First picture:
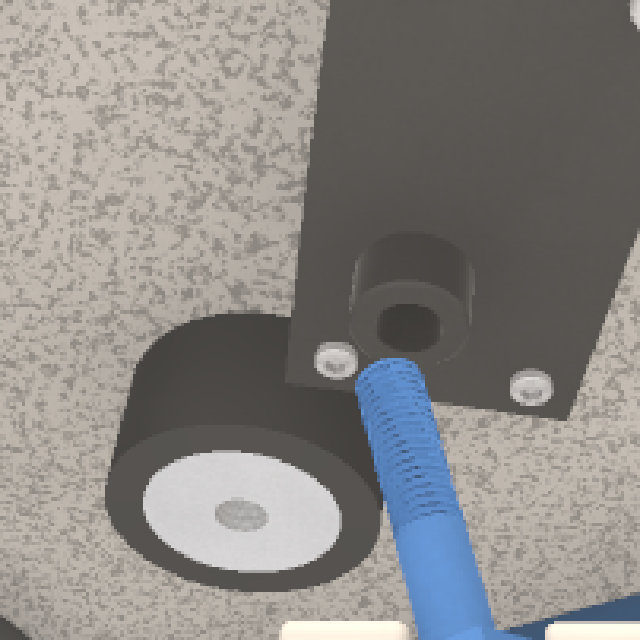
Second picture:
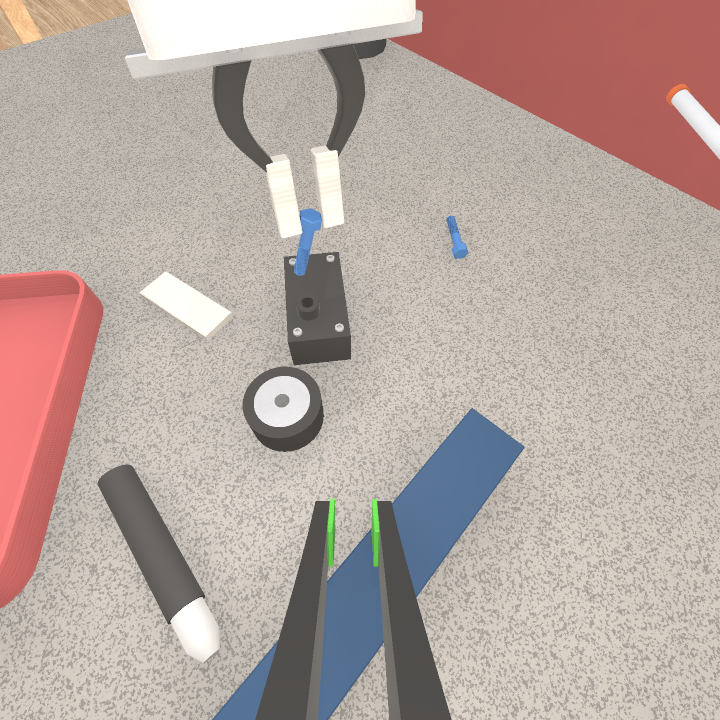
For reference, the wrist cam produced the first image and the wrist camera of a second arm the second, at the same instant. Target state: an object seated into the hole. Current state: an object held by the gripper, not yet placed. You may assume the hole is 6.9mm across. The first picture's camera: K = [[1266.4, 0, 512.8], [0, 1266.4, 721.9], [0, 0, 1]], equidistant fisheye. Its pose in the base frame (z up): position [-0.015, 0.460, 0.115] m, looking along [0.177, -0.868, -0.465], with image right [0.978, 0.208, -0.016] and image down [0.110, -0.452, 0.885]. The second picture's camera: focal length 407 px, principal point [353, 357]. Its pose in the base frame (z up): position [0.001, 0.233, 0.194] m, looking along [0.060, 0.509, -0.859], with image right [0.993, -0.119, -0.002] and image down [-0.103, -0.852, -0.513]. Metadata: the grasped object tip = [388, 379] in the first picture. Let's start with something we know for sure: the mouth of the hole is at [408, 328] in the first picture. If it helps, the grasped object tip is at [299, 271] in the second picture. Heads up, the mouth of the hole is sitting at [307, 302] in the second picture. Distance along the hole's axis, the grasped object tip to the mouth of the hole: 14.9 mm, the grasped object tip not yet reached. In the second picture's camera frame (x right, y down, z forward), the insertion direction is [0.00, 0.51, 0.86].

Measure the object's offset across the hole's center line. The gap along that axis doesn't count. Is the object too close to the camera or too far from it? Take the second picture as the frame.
Too far
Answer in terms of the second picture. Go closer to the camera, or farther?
Closer.
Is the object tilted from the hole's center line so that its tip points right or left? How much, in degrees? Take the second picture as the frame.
Left, 15 degrees
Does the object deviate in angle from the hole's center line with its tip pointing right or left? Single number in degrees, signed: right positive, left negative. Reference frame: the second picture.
-15
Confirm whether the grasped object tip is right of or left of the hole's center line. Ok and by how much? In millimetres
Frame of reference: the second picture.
Left, 1.5 mm
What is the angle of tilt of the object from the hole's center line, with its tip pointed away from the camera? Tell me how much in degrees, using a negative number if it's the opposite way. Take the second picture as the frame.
-1
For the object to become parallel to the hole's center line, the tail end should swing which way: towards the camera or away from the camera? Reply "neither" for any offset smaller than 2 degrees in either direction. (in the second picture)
neither
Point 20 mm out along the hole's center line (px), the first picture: [394, 483]
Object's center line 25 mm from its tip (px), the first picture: [452, 615]
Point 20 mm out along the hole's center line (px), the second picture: [303, 276]
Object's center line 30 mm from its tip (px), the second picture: [309, 223]
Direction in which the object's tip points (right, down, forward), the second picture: [-0.25, 0.55, 0.79]
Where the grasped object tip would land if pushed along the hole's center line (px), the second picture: [302, 291]
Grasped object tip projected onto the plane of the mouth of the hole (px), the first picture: [400, 266]
